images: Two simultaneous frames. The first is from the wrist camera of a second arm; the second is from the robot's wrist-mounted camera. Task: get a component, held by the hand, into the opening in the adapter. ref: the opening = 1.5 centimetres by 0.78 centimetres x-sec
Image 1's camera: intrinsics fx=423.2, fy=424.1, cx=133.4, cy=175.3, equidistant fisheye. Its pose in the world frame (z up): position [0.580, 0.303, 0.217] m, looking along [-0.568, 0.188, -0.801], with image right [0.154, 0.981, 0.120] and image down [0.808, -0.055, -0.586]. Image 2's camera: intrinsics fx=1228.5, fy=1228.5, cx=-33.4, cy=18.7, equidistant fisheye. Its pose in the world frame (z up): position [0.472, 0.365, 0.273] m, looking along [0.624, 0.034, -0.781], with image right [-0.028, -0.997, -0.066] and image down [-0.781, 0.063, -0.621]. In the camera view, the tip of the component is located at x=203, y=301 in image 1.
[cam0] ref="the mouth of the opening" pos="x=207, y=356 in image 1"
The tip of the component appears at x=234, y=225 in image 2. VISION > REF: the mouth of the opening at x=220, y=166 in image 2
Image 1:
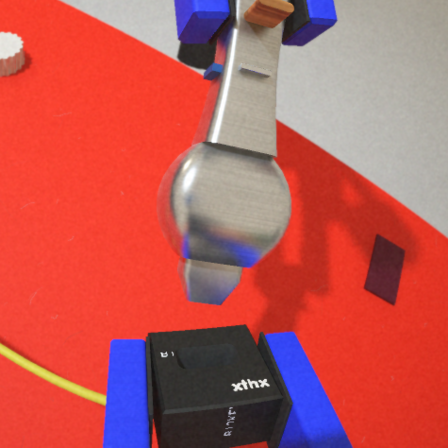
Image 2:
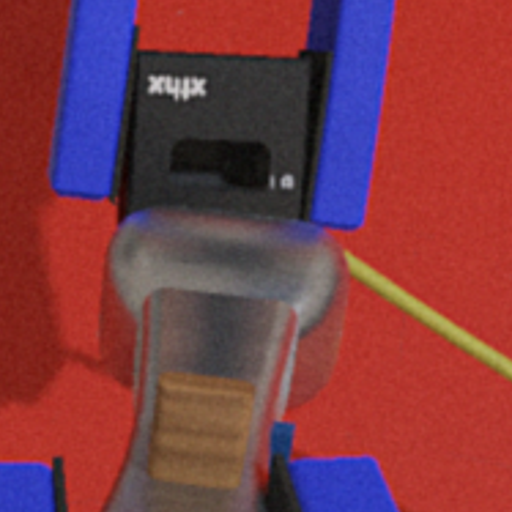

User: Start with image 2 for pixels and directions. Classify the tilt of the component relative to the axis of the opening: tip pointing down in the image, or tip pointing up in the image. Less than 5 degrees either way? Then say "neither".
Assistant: Up
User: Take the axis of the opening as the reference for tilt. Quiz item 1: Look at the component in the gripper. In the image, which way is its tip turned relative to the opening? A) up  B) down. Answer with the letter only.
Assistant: A
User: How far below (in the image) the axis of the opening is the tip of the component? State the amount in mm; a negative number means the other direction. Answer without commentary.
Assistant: 7.1
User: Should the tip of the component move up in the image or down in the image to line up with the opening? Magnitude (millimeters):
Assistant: Up, 7.1 mm
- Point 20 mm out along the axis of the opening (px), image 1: x=215, y=285
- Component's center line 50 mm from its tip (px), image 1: x=241, y=94
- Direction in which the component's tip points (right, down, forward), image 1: [-0.19, 0.98, -0.03]
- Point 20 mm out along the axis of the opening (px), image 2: x=246, y=182
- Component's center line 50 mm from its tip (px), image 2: x=202, y=431
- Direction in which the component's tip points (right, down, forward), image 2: [0.26, -0.27, 0.93]
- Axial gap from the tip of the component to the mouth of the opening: 11.4 mm
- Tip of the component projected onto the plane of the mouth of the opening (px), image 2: x=220, y=214
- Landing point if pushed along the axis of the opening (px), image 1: x=199, y=338
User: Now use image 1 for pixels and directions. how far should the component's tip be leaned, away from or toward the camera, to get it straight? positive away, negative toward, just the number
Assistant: +20°
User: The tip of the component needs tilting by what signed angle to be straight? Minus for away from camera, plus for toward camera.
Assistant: -20°
